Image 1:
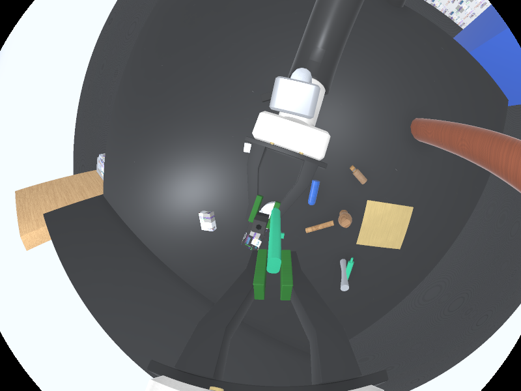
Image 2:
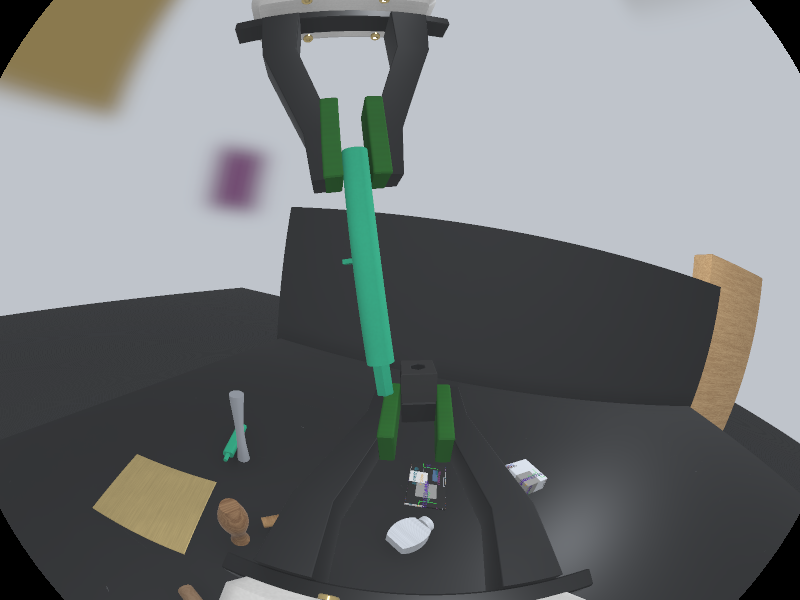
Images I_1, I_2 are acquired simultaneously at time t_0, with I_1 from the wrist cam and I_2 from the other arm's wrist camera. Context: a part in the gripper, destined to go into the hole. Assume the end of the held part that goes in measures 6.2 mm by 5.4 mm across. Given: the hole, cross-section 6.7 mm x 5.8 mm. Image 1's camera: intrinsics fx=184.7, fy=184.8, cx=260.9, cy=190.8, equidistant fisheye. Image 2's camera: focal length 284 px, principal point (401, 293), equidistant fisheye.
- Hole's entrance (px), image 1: (258, 227)
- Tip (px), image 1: (275, 209)
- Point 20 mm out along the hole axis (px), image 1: (255, 235)
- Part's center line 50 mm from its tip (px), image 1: (274, 238)
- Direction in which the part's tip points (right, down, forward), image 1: [0.08, -0.37, 0.93]
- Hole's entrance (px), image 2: (417, 366)
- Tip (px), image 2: (385, 393)
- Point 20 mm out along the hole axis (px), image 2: (417, 320)
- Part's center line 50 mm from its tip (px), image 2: (364, 244)
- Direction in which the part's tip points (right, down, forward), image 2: [0.13, 0.99, 0.05]
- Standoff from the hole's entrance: 0.0005 m
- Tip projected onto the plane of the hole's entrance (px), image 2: (385, 394)
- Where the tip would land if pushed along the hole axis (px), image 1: (275, 209)
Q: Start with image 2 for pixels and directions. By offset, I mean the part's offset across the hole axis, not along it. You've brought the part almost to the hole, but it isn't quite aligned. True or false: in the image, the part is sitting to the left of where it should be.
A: True
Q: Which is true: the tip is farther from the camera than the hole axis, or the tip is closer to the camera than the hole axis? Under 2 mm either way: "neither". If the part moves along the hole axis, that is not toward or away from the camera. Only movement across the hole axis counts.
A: Closer
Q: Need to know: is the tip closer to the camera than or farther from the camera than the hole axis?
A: Closer
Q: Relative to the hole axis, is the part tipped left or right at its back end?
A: Left
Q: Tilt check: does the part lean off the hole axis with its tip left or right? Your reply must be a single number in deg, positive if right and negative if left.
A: 7
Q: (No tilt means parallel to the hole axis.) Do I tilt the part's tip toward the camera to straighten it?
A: No.
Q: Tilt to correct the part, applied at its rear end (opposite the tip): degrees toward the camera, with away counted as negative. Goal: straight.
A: 5°
